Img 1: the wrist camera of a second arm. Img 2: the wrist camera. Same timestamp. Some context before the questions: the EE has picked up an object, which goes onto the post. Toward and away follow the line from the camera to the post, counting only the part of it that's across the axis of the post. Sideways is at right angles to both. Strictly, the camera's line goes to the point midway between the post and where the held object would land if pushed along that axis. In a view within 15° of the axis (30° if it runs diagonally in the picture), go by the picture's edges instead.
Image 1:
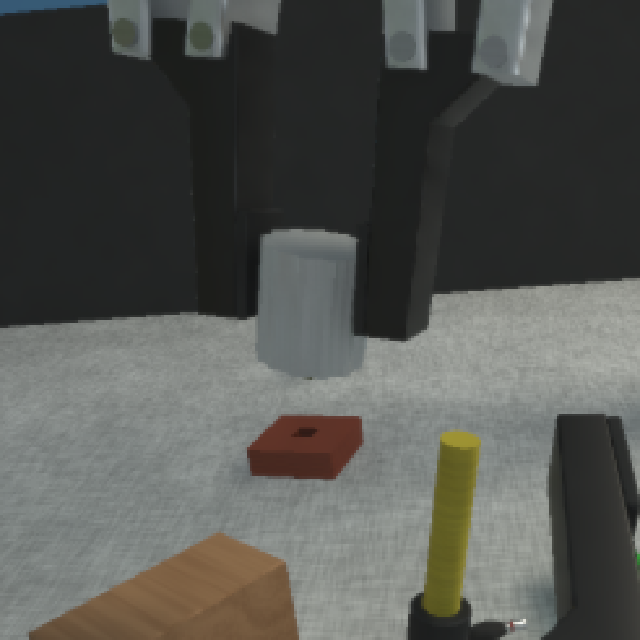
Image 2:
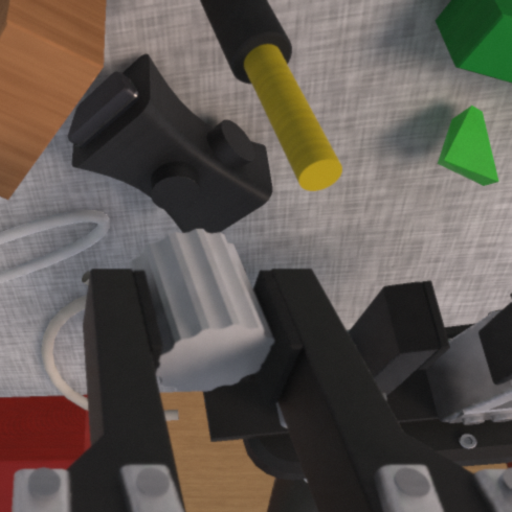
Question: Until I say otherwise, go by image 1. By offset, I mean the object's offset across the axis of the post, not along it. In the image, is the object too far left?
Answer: Yes
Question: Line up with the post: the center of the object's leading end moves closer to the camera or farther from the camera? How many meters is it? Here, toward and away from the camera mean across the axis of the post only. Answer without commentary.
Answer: 0.0001 m farther
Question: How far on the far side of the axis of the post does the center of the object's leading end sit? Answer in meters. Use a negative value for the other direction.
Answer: -0.0001
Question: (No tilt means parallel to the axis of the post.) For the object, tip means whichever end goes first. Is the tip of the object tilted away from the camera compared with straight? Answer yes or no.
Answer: yes
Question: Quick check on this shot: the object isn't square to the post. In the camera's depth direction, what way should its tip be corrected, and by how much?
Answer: Toward the camera, 2°
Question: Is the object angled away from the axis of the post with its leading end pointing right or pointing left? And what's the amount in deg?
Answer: 3° left
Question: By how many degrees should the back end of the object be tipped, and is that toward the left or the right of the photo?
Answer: 3°, toward the left.
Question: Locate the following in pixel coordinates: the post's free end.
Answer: [460, 439]
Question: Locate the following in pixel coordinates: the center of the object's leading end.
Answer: [310, 357]
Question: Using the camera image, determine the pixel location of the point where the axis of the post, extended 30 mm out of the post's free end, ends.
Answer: [476, 299]
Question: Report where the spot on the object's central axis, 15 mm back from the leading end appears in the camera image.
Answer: [316, 284]
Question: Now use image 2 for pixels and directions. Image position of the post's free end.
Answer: [320, 175]
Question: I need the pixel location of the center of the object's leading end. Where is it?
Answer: [180, 266]
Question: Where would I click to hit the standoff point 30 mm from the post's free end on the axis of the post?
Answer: [376, 286]
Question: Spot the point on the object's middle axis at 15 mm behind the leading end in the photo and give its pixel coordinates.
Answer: [201, 326]
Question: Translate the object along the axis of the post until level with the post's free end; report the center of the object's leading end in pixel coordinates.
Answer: [165, 213]
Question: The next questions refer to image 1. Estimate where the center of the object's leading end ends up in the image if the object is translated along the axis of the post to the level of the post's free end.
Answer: [307, 428]
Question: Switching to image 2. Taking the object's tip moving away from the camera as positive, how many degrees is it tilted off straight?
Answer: -2°
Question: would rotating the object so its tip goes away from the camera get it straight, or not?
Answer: yes
